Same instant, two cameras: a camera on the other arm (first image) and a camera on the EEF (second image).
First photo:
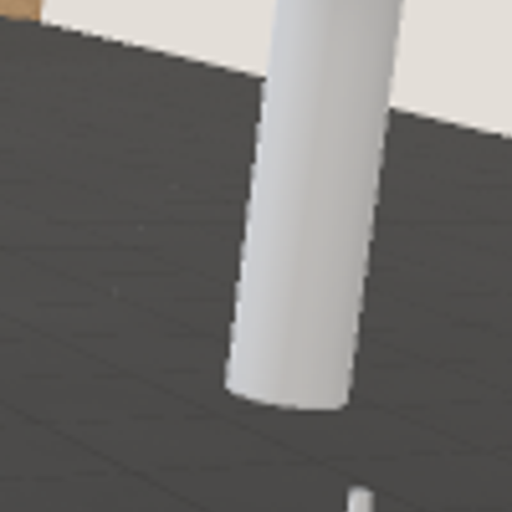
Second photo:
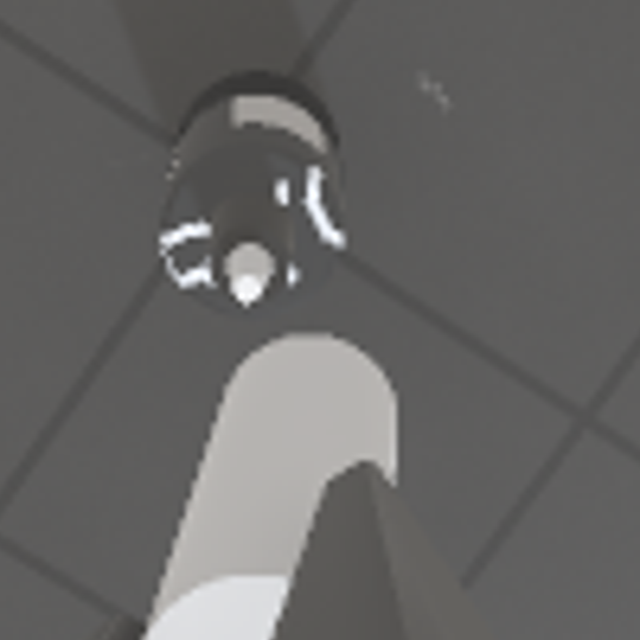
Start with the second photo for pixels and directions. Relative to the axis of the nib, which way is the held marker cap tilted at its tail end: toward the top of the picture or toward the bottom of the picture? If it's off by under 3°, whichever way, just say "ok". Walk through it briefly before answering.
Leading end at (310, 419)
30 mm back along its center line: (284, 551)
If it were straight, that would be at (312, 573)
The difference has a component of 21.9 px toward the top of the picture
At about 17.48 px/mm, that's 21.9 / 17.48 = 1.3 mm
Its tail end leans asin(1.3 / 30) = 2° that way, so its leading end points toward the bottom of the picture
Answer: ok
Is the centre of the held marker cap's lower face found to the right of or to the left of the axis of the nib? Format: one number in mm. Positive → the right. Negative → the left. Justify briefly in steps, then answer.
Leading end at (310, 419), nib at (247, 289)
Gap along the axis ≈ 8.9 mm
Pushed straight on, it lands at (309, 383)
Its miss has a component of 59.6 px to the right
Scale that way ≈ 14.9 px/mm
Offset = 59.6 / 14.9 = 4.0 mm
Answer: 4.0
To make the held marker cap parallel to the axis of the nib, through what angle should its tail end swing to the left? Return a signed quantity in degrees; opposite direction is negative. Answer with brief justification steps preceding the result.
Leading end at (310, 419)
30 mm back along its center line: (284, 551)
If it were straight, that would be at (312, 573)
The difference has a component of 27.4 px to the left
At about 18.51 px/mm, that's 27.4 / 18.51 = 1.5 mm
Its tail end leans asin(1.5 / 30) = 3° that way, so its leading end points to the right
Answer: -3
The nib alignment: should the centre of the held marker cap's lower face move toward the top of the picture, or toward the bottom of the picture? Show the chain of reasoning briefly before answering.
Leading end at (310, 419), nib at (247, 289)
Gap along the axis ≈ 8.9 mm
Pushed straight on, it lands at (309, 383)
Its miss has a component of 95.5 px toward the bottom of the picture
Scale that way ≈ 14.39 px/mm
Offset = 95.5 / 14.39 = 6.6 mm
Answer: Up
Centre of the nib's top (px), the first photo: (360, 492)
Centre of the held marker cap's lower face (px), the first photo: (286, 396)
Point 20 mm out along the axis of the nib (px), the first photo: (378, 283)
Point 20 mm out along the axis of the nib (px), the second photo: (241, 366)
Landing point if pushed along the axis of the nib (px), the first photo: (279, 488)
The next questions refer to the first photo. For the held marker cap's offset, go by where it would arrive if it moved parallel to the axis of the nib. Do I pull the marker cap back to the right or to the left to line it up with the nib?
right
